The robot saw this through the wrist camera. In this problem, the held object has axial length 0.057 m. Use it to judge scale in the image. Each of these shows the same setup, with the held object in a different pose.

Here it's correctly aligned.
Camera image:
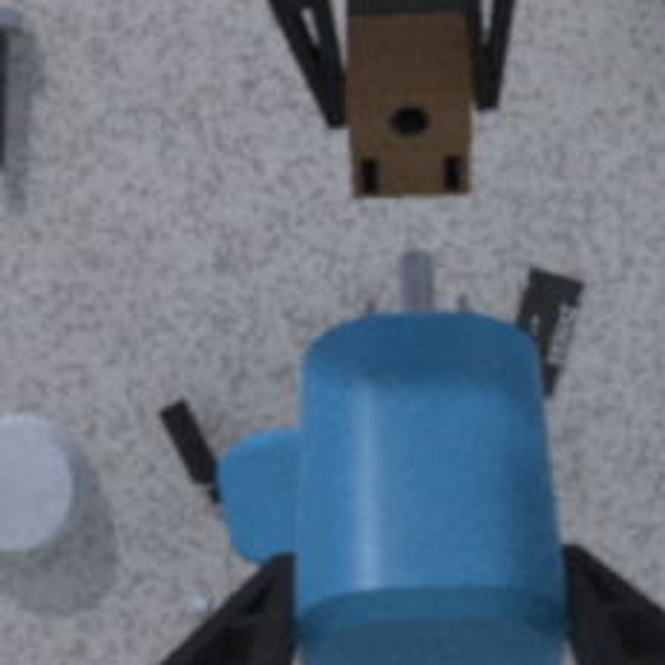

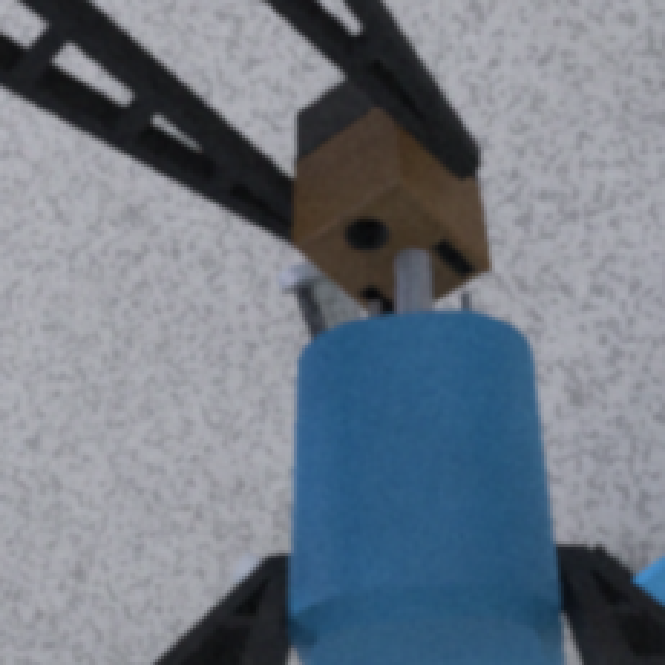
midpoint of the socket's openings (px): (394, 259)

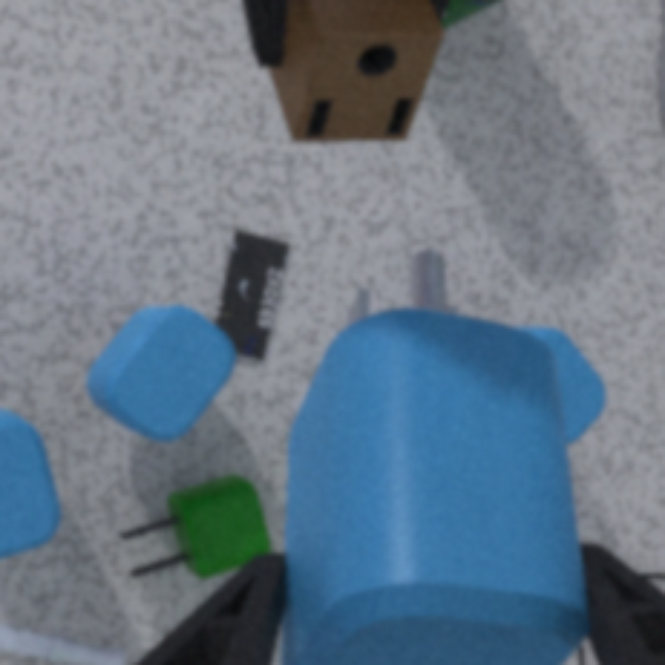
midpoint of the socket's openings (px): (367, 91)

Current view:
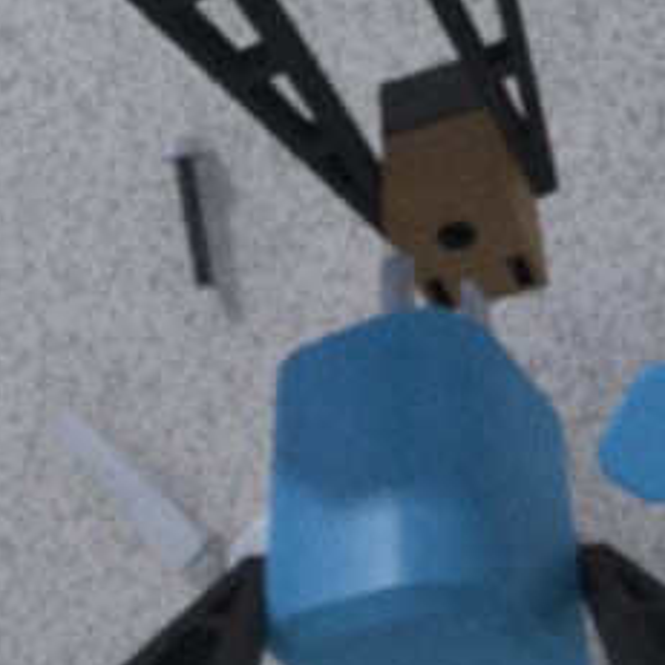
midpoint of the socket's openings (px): (469, 262)

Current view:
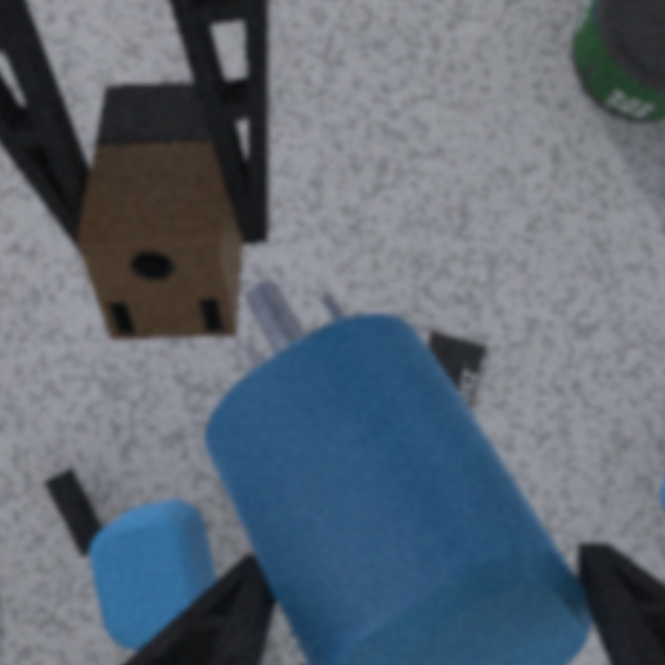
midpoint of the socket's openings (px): (160, 294)

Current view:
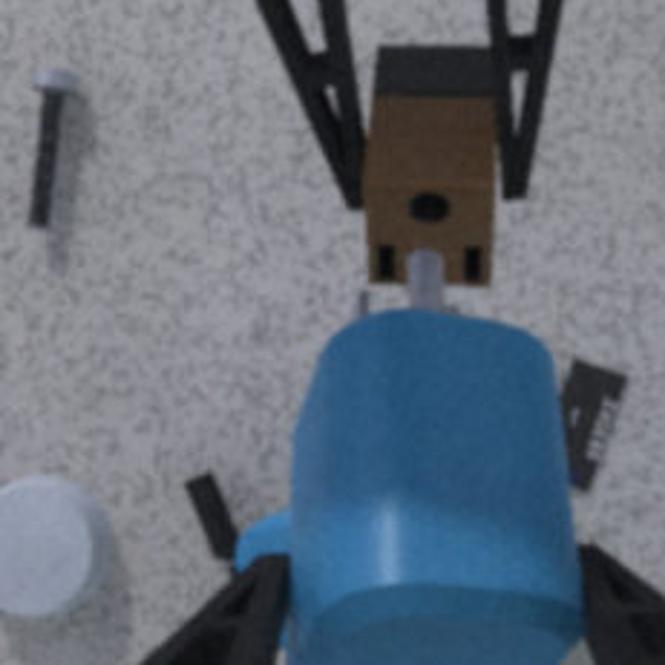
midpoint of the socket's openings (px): (429, 238)

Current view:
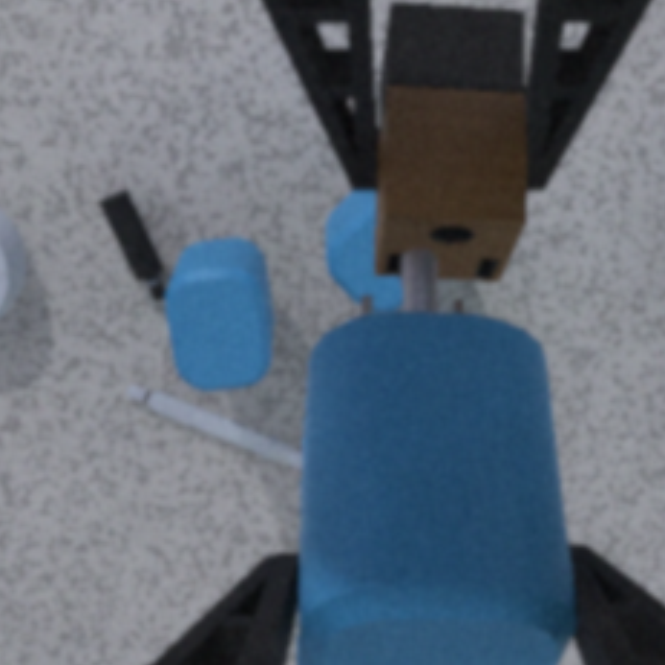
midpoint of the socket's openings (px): (446, 252)

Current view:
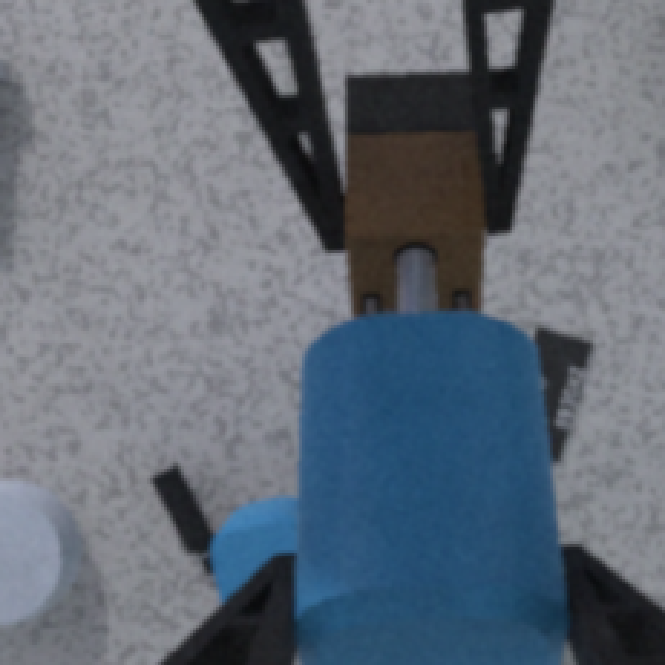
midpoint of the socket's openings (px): (416, 284)
